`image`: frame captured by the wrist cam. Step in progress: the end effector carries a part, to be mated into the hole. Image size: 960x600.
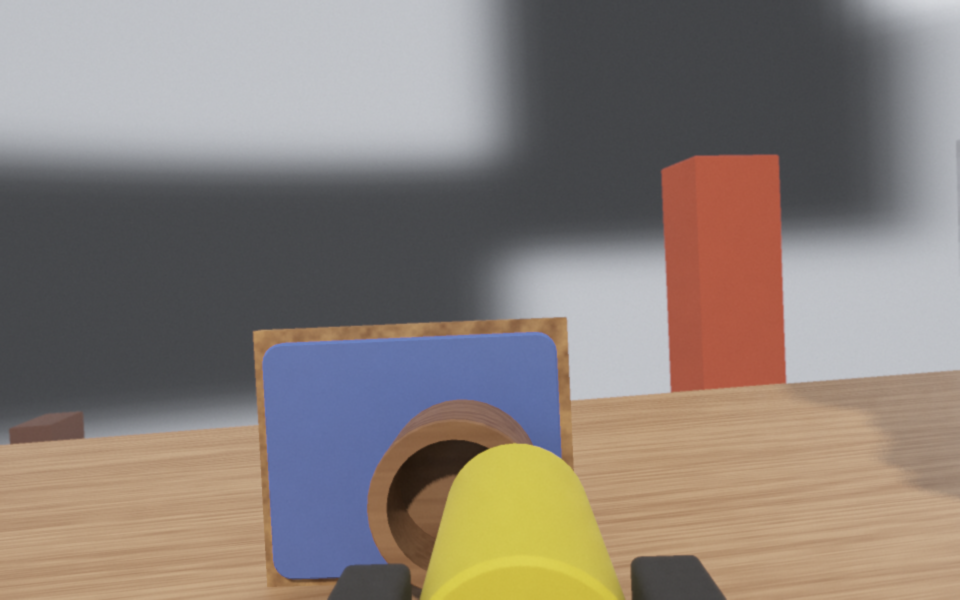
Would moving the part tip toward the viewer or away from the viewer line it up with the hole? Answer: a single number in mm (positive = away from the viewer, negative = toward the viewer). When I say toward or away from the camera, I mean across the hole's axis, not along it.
2.2
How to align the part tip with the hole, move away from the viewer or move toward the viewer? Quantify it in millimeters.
away, 2.2 mm
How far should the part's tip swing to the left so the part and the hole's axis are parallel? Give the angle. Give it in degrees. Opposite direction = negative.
0.0
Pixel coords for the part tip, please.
(517,514)
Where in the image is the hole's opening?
(455,508)
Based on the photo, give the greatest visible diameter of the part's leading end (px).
144 px
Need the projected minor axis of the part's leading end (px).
140 px
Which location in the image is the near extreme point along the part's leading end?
(523,444)
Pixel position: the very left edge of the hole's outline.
(386,501)
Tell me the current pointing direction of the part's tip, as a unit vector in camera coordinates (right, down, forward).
[0.04, -0.03, 1.00]
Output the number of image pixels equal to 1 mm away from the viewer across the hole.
4.9
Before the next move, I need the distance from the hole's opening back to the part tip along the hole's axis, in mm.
6.1 mm
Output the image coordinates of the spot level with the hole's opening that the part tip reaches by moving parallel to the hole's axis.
(516,504)
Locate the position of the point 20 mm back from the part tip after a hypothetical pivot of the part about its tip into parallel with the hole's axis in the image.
(519,557)
